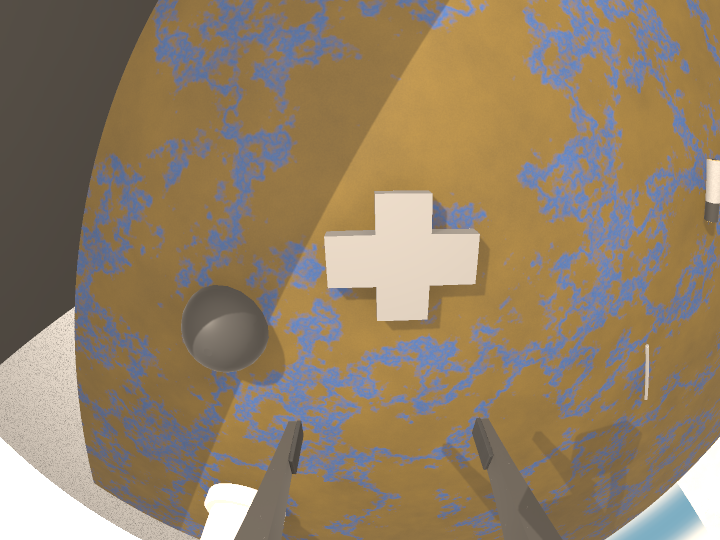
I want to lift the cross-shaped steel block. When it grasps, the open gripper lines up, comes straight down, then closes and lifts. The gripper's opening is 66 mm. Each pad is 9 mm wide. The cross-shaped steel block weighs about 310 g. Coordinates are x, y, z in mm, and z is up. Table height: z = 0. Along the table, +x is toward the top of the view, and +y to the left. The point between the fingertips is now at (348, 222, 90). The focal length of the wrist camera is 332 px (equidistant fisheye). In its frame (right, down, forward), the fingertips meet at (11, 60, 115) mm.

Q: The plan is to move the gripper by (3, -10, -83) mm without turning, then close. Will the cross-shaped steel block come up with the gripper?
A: Yes

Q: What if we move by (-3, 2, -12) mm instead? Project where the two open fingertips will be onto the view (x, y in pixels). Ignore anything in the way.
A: (303, 412) and (461, 410)

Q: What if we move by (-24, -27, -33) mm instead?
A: (371, 412) and (497, 405)

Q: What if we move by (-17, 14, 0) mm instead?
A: (274, 451) and (432, 454)

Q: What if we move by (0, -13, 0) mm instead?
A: (335, 429) and (502, 421)
